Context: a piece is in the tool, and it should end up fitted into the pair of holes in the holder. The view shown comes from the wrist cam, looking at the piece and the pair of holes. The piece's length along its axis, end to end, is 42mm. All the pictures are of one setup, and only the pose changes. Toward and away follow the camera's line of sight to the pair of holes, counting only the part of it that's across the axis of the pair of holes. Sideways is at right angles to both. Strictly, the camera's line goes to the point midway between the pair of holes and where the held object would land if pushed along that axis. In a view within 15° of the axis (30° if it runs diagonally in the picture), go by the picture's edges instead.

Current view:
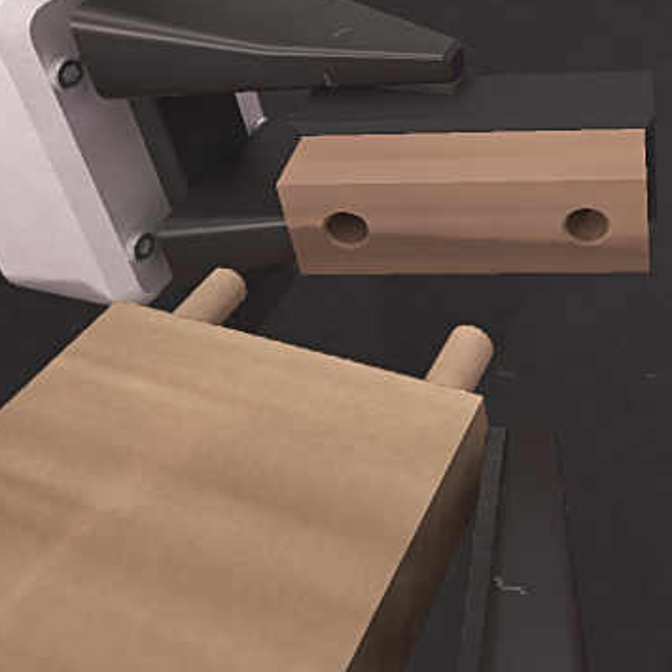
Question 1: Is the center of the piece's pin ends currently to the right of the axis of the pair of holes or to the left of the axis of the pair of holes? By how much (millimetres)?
left, 11.2 mm
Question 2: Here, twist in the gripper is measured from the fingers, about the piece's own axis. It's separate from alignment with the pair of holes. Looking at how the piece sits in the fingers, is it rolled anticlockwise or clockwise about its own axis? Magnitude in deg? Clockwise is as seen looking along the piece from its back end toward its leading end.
anticlockwise, 6°
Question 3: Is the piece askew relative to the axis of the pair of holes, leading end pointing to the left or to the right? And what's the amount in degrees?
right, 16°
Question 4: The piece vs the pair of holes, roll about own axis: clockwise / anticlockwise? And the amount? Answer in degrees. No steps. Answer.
anticlockwise, 1°

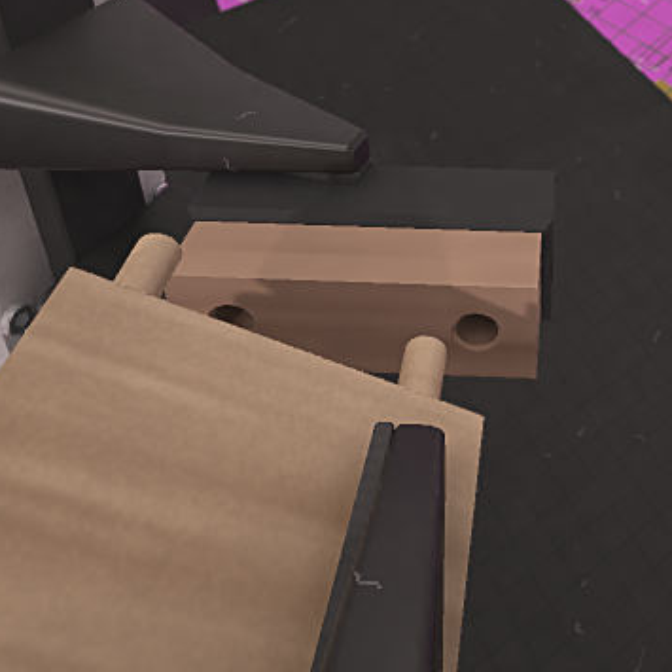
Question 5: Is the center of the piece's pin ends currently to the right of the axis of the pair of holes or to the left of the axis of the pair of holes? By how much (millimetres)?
left, 7.5 mm
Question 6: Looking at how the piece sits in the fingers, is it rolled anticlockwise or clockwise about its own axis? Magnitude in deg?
clockwise, 28°
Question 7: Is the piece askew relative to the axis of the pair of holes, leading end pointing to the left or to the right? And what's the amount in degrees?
left, 2°
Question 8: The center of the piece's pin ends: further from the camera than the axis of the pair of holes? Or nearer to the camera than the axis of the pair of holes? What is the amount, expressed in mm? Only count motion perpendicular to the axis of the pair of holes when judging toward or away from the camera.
nearer, 12.2 mm
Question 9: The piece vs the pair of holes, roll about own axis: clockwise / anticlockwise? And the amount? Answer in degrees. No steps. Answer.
clockwise, 28°
